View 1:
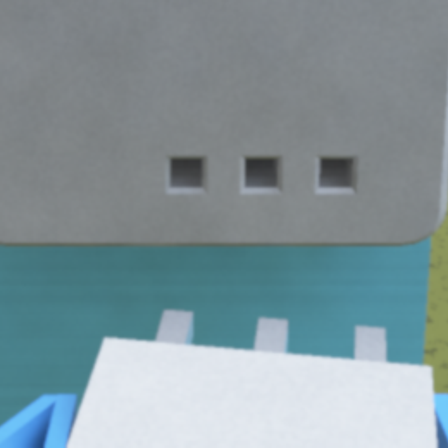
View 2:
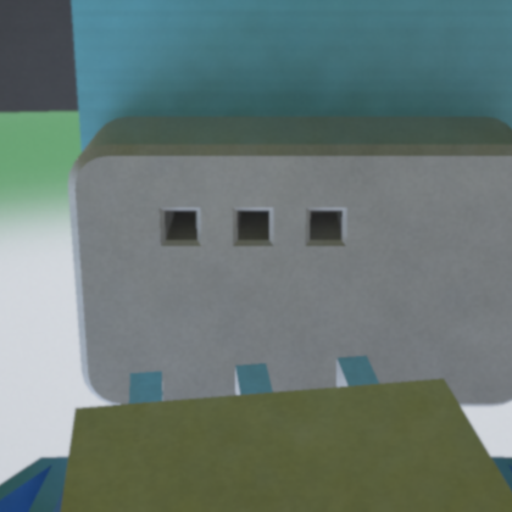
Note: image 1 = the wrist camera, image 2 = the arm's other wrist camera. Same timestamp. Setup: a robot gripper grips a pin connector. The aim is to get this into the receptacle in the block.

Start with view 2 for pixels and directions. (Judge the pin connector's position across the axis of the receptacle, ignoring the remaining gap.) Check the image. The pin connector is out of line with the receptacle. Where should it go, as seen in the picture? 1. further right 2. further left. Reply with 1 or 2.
2

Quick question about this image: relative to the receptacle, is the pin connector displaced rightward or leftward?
It's displaced rightward.

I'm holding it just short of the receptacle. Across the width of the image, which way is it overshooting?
To the right.

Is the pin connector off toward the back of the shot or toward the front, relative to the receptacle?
Toward the back

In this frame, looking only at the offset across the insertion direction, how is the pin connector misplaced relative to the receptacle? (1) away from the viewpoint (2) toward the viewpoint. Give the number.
1

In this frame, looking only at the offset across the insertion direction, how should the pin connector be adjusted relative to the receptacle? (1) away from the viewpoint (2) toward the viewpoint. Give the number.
2

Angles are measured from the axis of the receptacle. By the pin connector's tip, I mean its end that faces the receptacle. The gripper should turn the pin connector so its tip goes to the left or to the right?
So the tip goes to the right.
